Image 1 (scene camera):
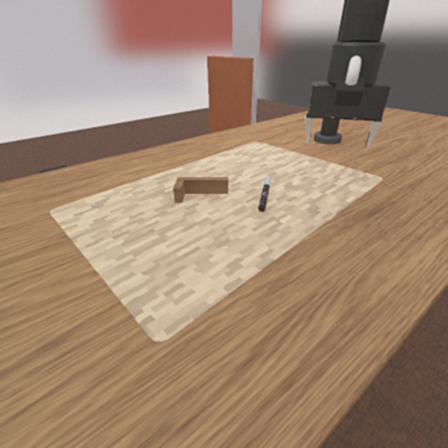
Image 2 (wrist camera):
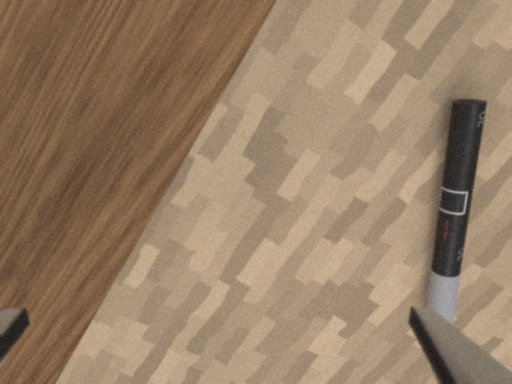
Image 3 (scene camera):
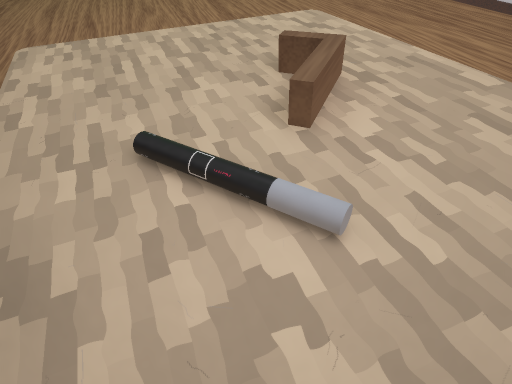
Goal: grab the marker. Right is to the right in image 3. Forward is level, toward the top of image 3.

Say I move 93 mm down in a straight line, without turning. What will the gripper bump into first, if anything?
Nothing
